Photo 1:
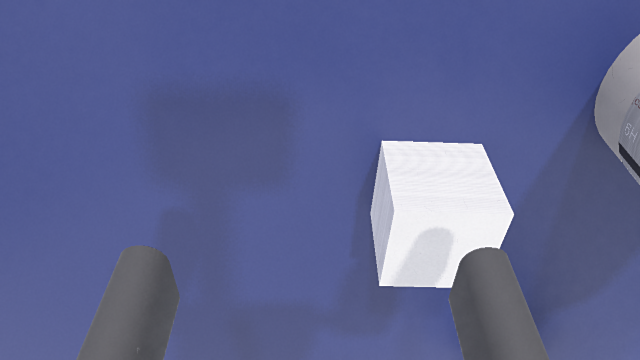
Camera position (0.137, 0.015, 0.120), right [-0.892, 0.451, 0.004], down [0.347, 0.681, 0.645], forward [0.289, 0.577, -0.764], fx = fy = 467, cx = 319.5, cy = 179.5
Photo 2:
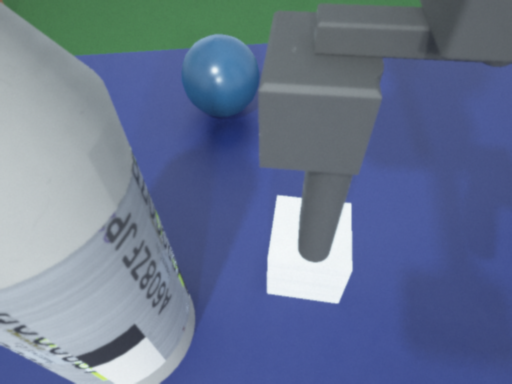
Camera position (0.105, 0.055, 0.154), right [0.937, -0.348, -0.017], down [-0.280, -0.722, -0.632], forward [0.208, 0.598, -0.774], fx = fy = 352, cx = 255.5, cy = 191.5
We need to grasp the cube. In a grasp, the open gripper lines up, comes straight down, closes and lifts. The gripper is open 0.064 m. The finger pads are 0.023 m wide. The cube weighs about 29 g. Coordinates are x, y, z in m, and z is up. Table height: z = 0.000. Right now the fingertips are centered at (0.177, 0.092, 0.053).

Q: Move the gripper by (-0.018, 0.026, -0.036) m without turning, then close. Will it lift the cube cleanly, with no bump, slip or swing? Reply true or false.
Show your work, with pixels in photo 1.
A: Open fingertips: (303, 214) and (509, 215)
Their height above the table: 0.017 m
Way in: clear.
The fingers overlap it by 0.015 m from their tips.
Width at the pads: 0.031 m
Once gripped, the pads press on it head-on.
Weight: about 29 g
Center of mass: (431, 213), 0.000 m horizontally from the middle of where it's gripped
The pads can hold that.
Answer: true

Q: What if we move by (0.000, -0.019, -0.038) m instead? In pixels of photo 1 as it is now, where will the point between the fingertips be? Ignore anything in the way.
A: (283, 124)

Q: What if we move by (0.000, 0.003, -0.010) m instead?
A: (320, 253)

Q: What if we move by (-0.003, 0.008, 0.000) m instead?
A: (339, 293)
